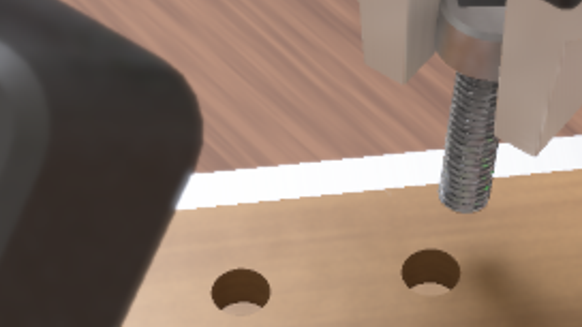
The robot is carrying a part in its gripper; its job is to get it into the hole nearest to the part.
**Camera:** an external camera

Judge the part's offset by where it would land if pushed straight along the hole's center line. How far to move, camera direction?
4.9 mm toward the camera.
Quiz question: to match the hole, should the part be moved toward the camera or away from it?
Toward it
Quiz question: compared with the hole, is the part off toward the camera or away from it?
Away from it
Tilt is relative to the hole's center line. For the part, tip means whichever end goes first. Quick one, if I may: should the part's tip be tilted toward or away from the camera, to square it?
Away
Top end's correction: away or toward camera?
toward
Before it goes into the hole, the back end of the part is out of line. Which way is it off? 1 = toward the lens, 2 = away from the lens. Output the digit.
2
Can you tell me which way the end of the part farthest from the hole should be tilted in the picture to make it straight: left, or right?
Left
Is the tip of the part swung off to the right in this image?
No.
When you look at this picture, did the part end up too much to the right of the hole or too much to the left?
right
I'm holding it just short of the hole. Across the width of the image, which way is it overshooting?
To the right.
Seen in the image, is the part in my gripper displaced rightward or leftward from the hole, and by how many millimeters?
Rightward, 3.3 mm
